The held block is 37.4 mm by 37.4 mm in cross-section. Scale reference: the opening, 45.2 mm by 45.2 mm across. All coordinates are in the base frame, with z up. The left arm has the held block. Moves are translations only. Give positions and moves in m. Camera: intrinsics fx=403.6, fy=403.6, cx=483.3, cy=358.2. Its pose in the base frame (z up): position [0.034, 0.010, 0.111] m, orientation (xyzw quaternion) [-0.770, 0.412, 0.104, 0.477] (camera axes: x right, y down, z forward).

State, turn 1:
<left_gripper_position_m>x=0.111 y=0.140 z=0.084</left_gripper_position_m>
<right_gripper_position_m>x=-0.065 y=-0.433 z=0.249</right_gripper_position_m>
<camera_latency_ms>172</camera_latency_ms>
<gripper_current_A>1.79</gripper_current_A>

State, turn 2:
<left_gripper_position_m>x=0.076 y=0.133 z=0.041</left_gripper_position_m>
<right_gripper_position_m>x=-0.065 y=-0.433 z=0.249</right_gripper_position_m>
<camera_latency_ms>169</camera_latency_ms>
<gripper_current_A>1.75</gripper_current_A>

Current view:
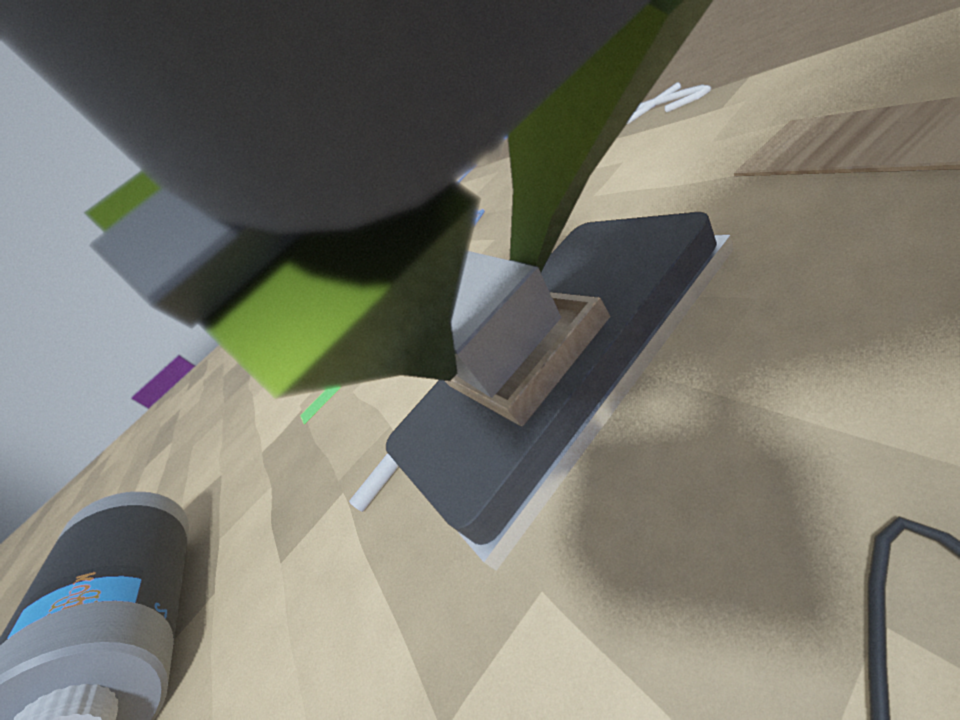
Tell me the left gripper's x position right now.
0.076 m
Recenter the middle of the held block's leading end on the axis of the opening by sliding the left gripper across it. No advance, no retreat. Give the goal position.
x=0.082 y=0.133 z=0.041
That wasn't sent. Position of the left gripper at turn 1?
x=0.111 y=0.140 z=0.084
